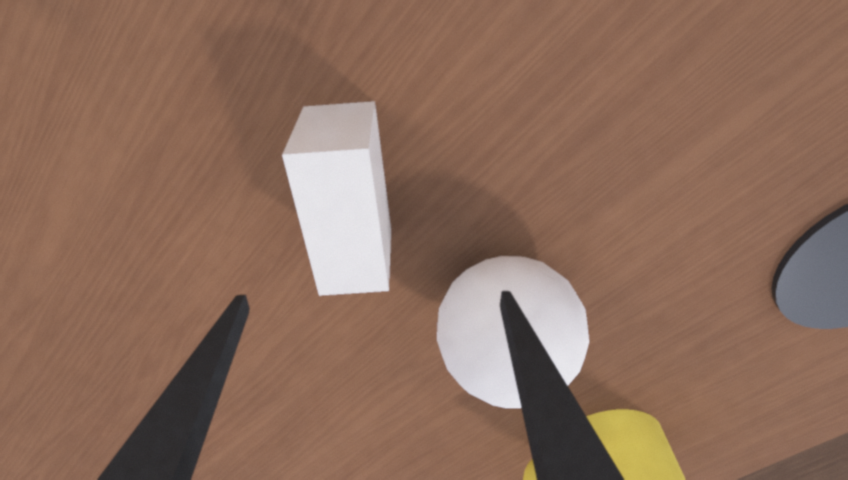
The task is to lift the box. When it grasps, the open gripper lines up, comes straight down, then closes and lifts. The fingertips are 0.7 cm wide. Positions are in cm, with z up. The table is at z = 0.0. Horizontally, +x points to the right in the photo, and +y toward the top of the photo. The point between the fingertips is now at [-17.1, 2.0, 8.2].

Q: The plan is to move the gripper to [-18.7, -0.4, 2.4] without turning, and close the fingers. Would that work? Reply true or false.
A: true
